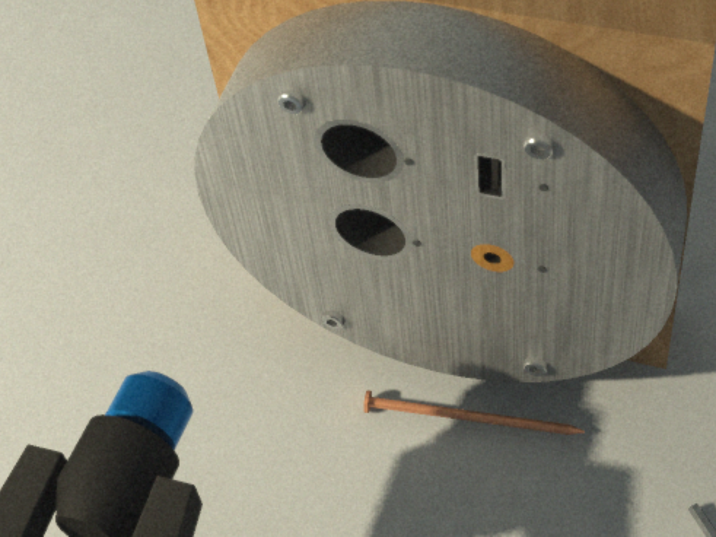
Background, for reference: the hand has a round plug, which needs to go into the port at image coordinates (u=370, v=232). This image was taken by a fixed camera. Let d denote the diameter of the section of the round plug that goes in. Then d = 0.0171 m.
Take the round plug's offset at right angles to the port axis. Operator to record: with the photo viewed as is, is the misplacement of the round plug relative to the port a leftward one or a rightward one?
Leftward
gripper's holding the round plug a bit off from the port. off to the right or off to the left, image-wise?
to the left
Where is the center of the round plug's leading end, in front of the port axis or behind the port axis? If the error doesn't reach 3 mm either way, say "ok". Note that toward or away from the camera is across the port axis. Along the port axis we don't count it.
behind
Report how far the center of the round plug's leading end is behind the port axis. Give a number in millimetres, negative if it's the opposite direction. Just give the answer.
21
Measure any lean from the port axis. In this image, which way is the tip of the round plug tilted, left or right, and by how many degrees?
Right, 2.1 degrees
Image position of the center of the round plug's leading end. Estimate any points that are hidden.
(163, 386)
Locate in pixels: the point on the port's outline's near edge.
(379, 213)
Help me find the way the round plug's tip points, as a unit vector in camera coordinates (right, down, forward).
[0.33, -0.64, 0.70]
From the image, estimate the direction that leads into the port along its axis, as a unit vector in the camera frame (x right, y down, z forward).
[0.30, -0.65, 0.70]
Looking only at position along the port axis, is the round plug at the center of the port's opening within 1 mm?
no
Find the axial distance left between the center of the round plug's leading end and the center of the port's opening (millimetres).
45 mm
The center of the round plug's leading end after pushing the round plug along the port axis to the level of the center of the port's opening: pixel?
(238, 227)
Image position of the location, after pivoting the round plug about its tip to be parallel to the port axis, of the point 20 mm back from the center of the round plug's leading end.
(123, 470)
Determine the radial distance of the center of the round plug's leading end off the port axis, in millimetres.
37 mm
